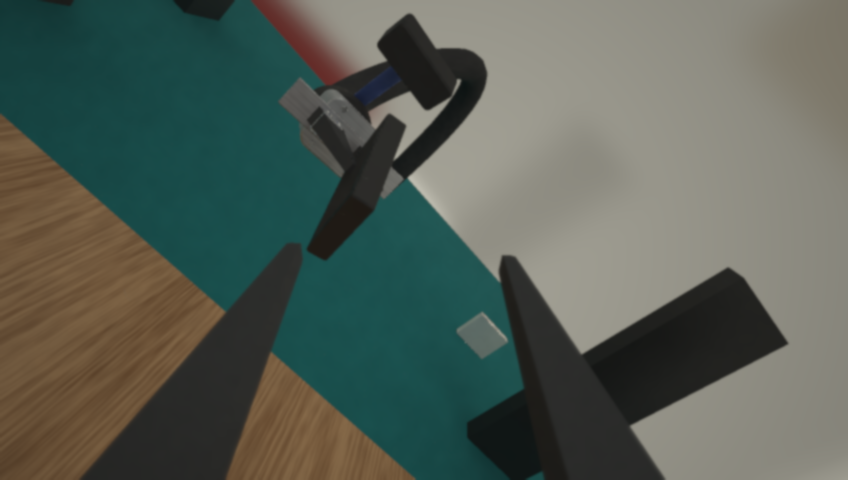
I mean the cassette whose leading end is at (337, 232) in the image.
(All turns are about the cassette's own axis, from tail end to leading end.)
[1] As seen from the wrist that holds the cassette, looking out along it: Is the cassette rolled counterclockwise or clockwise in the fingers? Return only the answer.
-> clockwise
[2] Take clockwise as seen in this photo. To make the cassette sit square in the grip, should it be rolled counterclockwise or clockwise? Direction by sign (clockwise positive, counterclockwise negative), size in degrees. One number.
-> +13.1
